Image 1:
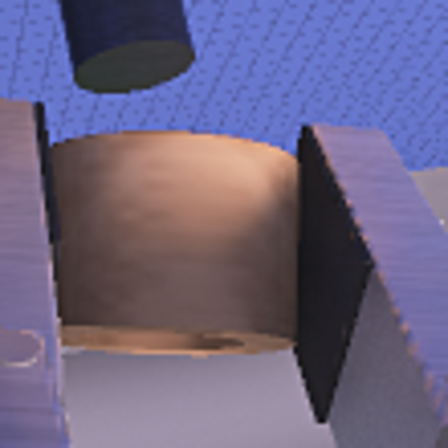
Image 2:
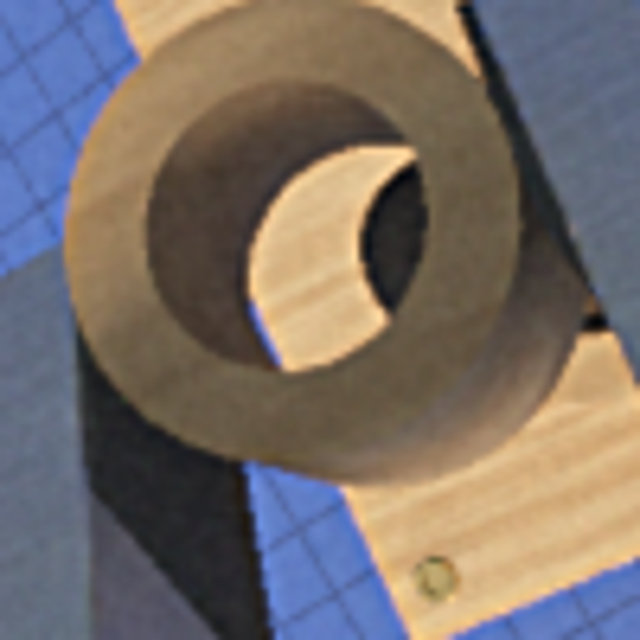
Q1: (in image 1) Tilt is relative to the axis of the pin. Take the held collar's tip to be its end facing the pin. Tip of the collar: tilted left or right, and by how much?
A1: Right by 13°
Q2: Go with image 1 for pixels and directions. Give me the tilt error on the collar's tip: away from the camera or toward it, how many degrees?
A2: Toward the camera, 5°
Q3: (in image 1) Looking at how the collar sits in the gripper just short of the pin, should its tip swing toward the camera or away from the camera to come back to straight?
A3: Its tip should swing 5° away from the camera.
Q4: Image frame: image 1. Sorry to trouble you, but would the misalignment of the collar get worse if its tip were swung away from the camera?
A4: No
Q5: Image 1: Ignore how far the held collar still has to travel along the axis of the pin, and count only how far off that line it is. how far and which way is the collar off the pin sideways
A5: 1.6 mm right
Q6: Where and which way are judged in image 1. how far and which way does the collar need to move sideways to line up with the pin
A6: 1.6 mm left
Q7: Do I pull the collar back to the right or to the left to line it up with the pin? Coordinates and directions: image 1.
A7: left
